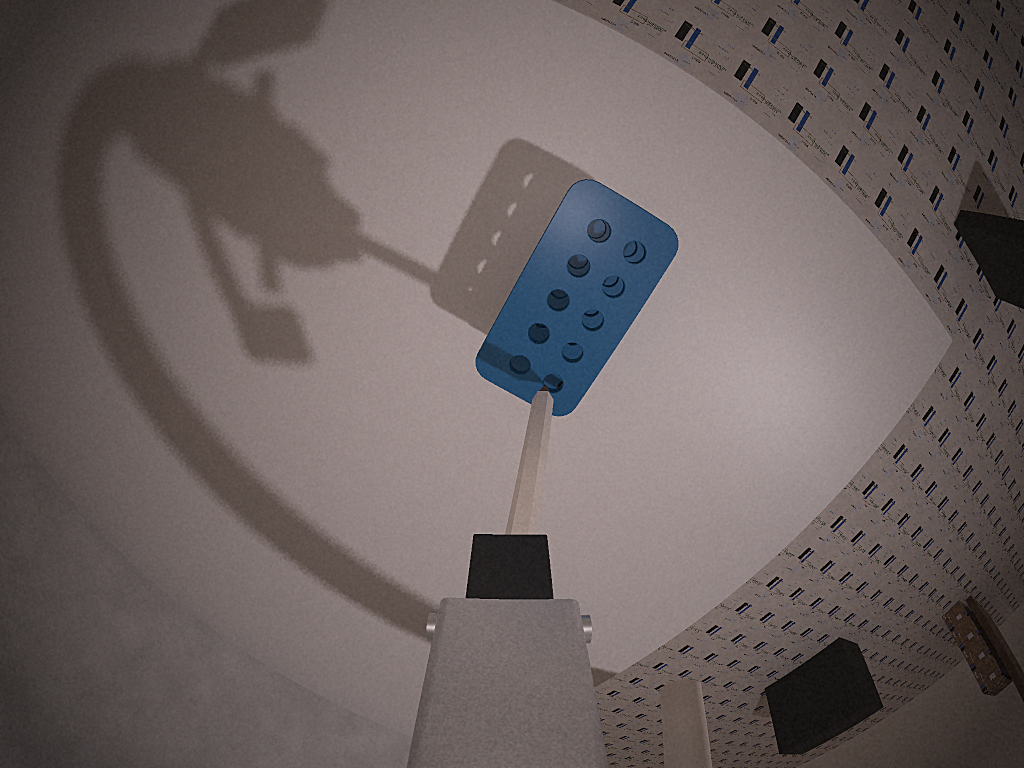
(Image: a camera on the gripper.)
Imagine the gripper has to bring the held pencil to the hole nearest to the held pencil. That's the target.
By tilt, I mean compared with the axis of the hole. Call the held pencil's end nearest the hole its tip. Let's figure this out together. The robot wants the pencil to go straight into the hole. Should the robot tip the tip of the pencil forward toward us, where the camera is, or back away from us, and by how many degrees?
Back away from us, 3 degrees.
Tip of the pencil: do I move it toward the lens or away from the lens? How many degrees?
Away from the lens, 3°
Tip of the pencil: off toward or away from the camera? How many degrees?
Toward, 3°
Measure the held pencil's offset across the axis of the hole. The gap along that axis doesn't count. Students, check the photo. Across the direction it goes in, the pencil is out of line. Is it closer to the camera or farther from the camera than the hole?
Farther
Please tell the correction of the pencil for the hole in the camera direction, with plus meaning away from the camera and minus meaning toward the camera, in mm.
-0.7 mm
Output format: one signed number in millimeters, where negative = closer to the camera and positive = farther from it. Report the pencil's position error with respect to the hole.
0.7
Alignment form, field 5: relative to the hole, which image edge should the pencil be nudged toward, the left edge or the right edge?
Right edge
